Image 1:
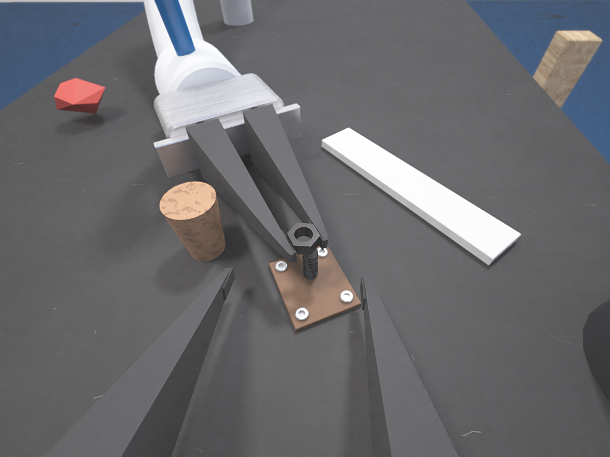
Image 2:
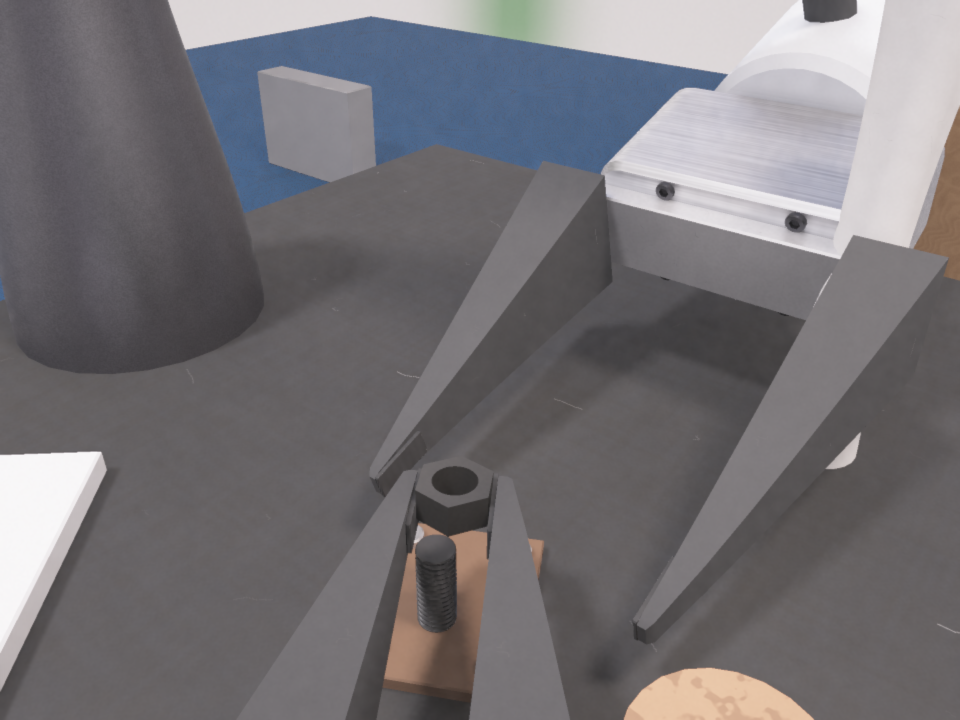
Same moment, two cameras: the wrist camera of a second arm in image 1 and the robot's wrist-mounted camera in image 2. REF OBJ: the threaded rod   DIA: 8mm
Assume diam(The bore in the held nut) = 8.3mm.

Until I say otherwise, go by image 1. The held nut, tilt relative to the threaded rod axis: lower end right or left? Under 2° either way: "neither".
neither
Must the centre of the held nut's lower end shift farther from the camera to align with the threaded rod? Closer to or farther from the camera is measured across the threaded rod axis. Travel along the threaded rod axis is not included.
Yes
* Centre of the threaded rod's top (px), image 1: [310, 251]
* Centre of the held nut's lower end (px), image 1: [303, 243]
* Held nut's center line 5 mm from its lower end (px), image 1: [303, 236]
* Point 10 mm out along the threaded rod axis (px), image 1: [310, 238]
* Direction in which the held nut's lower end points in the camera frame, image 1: [0.01, 0.63, 0.78]
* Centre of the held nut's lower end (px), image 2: [454, 510]
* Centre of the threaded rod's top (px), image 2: [435, 548]
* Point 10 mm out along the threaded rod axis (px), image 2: [434, 508]
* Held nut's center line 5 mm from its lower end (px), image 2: [454, 488]
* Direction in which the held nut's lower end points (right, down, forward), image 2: [-0.02, 0.87, 0.50]
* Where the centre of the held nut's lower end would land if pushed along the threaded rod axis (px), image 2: [455, 547]
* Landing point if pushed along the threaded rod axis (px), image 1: [304, 255]
